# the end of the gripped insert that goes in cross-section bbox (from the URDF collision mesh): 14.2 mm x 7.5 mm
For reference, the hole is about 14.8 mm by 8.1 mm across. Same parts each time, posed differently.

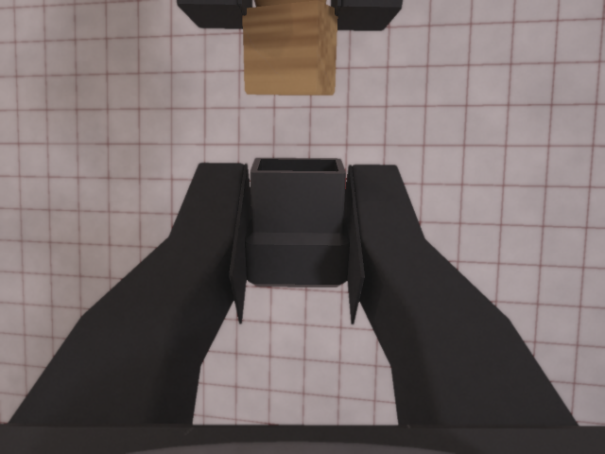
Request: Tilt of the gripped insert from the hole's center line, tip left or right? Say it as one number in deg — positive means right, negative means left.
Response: -0.2
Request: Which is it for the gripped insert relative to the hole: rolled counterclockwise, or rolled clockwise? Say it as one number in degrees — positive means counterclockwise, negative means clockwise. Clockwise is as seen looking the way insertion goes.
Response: -29.3
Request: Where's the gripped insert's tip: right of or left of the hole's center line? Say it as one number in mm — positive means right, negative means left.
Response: -2
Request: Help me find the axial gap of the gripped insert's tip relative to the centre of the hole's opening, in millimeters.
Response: 13 mm

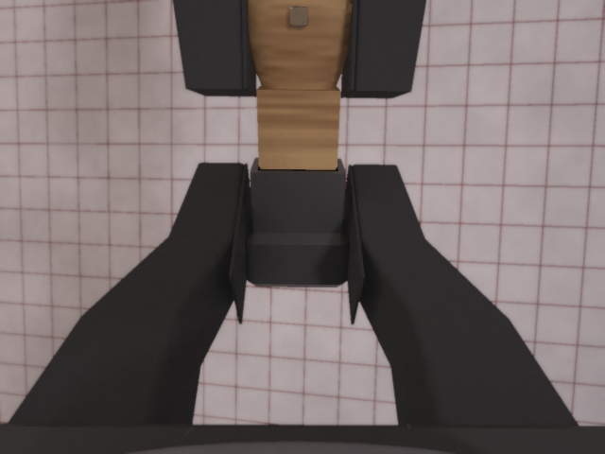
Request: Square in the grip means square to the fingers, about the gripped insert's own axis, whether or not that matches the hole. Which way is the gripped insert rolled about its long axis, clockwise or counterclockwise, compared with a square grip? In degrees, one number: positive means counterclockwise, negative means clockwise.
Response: 0.0
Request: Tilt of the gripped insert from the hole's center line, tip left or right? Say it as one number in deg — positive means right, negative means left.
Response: 0.0
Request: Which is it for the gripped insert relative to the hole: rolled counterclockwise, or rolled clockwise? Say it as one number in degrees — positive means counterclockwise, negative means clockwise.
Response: 0.0
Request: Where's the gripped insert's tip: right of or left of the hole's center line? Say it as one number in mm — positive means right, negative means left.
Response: 0
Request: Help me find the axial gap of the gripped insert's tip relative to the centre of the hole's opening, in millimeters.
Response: 0 mm

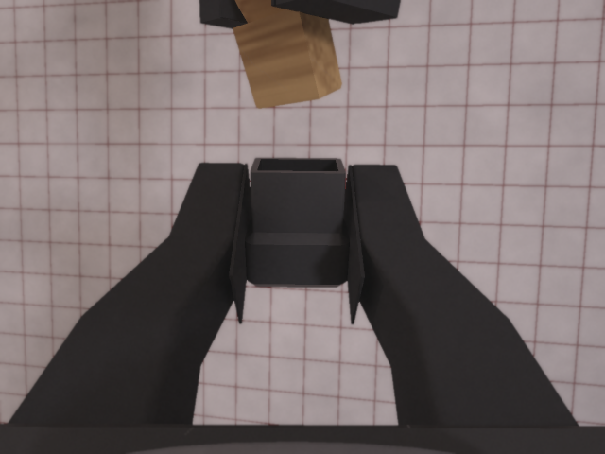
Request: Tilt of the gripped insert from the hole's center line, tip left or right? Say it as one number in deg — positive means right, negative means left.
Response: 15.3
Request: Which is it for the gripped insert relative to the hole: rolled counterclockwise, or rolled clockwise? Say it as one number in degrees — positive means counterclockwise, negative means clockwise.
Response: -36.4
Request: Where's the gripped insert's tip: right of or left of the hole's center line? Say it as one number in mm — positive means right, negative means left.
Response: 0
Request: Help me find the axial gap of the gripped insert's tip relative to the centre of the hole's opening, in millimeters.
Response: 12 mm

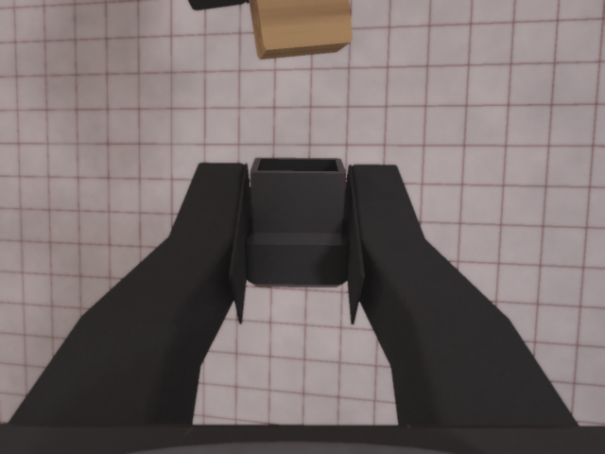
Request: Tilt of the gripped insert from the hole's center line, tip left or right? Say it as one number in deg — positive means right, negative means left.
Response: 8.3
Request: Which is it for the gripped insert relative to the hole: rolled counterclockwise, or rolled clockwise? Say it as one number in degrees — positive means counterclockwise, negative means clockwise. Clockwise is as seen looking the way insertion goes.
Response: 14.1
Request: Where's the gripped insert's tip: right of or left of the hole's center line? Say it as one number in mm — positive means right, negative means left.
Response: 1
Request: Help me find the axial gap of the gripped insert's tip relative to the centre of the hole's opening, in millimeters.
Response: 20 mm

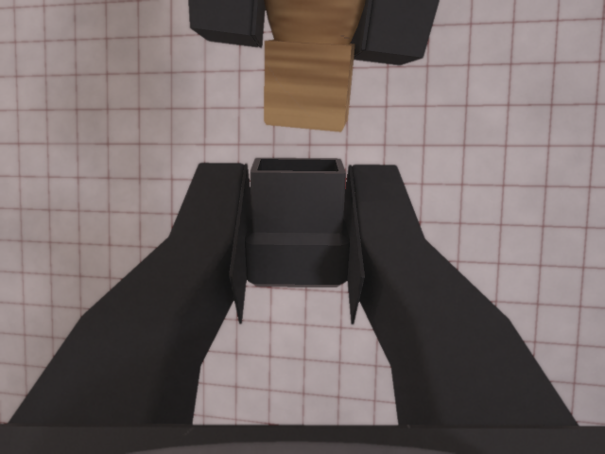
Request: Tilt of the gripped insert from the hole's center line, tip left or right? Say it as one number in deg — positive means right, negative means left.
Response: -2.0
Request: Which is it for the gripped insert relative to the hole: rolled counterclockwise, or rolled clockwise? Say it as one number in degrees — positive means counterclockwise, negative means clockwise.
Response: -11.8
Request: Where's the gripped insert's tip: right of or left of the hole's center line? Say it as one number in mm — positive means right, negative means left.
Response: 2
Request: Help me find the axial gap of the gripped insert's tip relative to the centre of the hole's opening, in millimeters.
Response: 8 mm

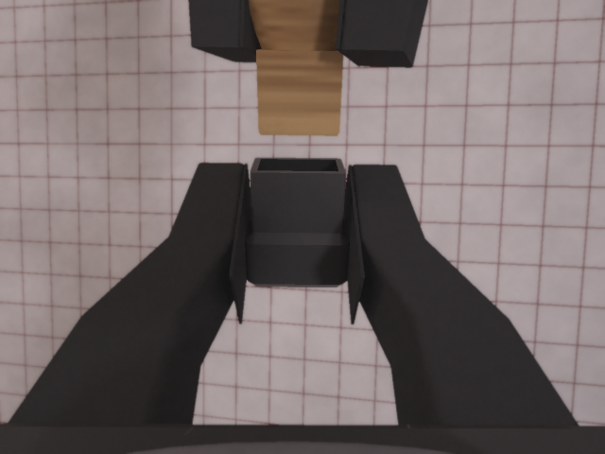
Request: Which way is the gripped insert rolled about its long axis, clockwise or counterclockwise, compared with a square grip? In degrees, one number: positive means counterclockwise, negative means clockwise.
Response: 20.5
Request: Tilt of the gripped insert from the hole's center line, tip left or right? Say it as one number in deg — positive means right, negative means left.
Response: -0.1
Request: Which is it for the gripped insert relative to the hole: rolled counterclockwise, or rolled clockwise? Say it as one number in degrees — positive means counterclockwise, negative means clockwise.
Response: 0.0
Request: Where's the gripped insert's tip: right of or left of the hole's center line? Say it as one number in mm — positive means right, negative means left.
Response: 0
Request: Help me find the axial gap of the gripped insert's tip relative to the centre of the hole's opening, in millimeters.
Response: 6 mm

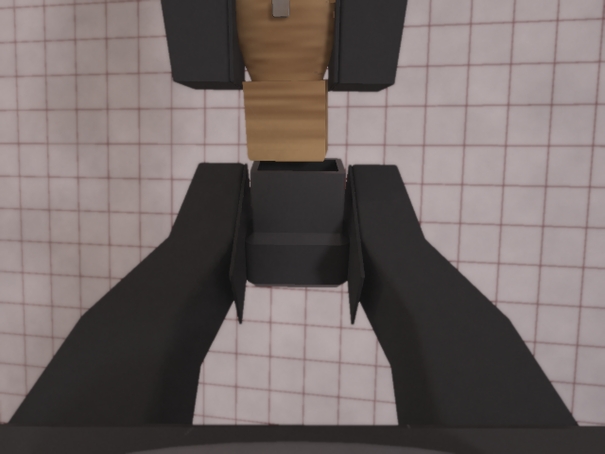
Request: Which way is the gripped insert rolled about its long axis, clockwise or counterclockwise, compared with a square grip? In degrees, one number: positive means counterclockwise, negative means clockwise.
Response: -7.7
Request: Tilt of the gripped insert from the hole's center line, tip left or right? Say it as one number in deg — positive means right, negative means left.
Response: 1.8
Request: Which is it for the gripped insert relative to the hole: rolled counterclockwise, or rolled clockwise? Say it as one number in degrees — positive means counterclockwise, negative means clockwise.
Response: -7.7
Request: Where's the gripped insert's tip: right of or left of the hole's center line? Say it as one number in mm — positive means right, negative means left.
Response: -2
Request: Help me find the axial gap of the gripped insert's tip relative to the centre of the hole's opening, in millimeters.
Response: 1 mm

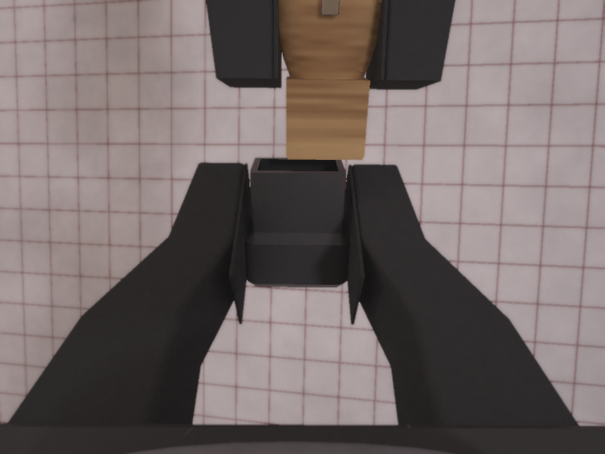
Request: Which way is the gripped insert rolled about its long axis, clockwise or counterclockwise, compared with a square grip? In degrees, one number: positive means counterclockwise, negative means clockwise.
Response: 0.0
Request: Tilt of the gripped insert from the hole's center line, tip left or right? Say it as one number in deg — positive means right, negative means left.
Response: 0.0
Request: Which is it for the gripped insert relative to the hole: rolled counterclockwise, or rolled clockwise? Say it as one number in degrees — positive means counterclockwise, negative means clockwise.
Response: 0.0
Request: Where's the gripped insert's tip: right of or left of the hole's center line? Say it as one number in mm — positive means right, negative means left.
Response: 5
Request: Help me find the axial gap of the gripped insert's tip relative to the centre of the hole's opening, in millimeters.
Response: 2 mm
